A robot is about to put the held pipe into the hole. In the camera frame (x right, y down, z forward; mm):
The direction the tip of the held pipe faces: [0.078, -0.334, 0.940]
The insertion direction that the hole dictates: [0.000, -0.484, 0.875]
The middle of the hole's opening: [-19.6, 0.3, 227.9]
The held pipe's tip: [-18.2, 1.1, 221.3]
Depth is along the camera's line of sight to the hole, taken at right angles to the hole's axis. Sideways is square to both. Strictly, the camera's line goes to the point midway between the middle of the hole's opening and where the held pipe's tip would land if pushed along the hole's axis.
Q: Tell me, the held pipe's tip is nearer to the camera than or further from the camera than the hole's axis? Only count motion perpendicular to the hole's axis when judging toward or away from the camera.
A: Nearer

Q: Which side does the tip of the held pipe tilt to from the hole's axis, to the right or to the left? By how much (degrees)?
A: Right, 6 degrees

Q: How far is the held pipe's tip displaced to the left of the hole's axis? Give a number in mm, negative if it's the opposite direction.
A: -1.0

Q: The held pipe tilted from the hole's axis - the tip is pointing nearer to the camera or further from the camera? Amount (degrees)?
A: Further, 9 degrees
